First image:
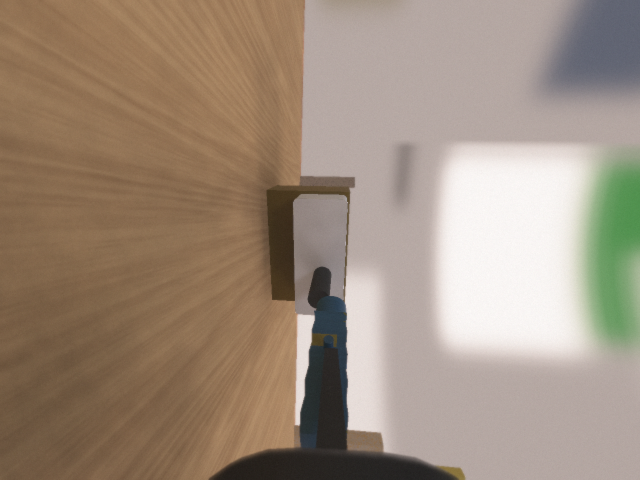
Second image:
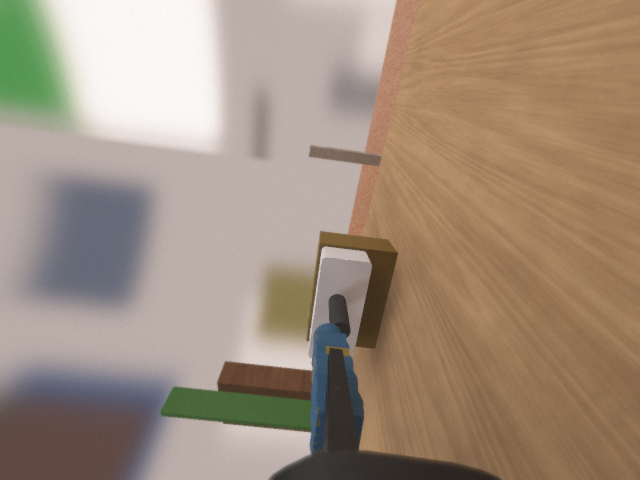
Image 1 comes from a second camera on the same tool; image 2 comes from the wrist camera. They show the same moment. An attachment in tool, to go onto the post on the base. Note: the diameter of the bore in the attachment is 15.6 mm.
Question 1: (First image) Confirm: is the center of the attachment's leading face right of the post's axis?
Yes
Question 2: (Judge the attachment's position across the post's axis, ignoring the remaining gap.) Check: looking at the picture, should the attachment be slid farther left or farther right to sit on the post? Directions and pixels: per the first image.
Farther left
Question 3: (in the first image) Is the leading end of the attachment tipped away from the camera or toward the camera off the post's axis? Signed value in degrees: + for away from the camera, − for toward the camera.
-11
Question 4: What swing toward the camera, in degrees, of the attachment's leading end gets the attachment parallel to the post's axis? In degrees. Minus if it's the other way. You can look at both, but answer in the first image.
-11
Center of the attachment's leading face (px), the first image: [331, 306]
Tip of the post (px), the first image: [318, 299]
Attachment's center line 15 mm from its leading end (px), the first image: [330, 325]
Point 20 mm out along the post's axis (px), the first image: [315, 317]
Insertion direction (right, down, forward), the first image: [0.08, -0.31, 0.95]
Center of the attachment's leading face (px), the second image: [327, 336]
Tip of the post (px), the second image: [340, 331]
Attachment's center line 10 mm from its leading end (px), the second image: [328, 344]
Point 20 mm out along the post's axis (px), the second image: [342, 352]
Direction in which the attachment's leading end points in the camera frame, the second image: [-0.02, -0.13, 0.99]
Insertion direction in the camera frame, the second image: [0.01, -0.31, 0.95]
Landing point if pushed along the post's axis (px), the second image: [327, 329]
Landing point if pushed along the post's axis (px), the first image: [331, 300]
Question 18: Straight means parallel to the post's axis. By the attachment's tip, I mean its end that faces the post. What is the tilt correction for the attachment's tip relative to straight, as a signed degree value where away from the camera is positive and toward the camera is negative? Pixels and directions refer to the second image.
-11°
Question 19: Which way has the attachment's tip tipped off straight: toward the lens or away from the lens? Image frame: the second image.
Away from the lens, by 11°.
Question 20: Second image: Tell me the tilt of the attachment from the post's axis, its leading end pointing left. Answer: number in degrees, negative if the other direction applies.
2
